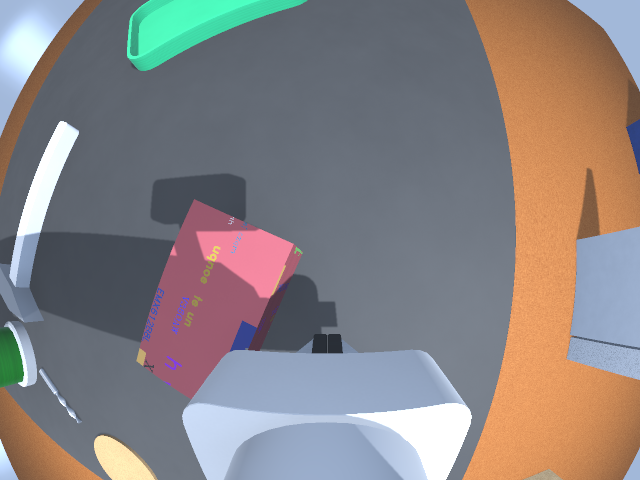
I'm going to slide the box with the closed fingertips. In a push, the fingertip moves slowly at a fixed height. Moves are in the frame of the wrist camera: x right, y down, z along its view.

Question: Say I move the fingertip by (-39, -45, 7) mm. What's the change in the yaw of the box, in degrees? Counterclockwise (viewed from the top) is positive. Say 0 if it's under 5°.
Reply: 28

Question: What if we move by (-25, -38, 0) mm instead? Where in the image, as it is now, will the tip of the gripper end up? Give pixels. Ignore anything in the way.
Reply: (278, 273)

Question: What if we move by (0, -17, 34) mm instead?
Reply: (326, 298)
